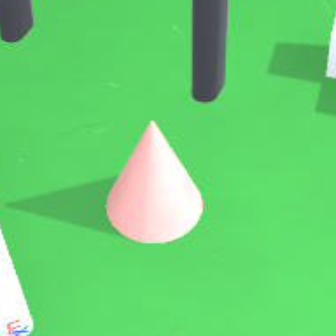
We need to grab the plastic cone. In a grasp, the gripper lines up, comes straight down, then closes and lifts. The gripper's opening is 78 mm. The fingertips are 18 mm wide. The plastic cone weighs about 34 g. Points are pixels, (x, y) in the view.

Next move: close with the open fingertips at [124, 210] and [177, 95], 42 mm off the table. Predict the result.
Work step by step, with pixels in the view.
Way in: clear.
The fingers overlap it by 17 mm from their tips.
Width at the pads: 13 mm
Once gripped, the pads press on it about 20° from head-on.
Weight: about 34 g
Center of mass: [153, 184], 0 mm horizontally from the middle of where it's gripped
The pads can hold that.
Answer: It's held firmly, and lifts cleanly.
